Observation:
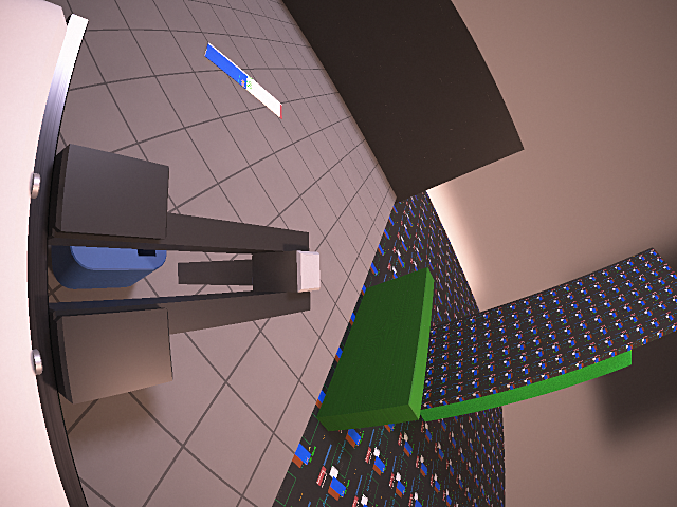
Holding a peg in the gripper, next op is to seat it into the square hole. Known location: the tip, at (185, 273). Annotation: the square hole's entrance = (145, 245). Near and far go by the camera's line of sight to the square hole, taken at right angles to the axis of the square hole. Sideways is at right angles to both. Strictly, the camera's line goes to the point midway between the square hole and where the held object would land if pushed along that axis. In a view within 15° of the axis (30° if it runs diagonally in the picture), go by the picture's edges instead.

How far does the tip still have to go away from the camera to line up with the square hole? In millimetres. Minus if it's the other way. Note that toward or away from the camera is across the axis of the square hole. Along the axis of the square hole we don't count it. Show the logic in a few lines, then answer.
Tip at (185, 273), square hole at (145, 245)
Gap along the axis ≈ 8.3 mm
Pushed straight in, it lands at (176, 278)
Its miss has a component of 9.9 px away from the camera
Scale that way ≈ 1.53 px/mm
Offset = 9.9 / 1.53 = 6.5 mm
So: -6.5

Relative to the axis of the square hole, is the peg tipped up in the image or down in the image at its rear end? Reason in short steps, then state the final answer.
Tip at (185, 273)
50 mm back along its center line: (259, 272)
If it were straight, that would be at (254, 236)
The difference has a component of 31.9 px down in the image
At about 2.42 px/mm, that's 31.9 / 2.42 = 13.2 mm
Its rear end leans asin(13.2 / 50) = 15° that way, so its tip points up in the image
So: Down

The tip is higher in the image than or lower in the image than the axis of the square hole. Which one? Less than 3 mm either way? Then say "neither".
Lower

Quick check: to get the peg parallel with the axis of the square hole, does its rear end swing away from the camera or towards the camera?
Away

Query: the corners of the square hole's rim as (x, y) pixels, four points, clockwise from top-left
(135, 235), (153, 236), (156, 256), (138, 256)

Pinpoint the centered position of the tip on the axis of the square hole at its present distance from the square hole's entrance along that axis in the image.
(153, 239)
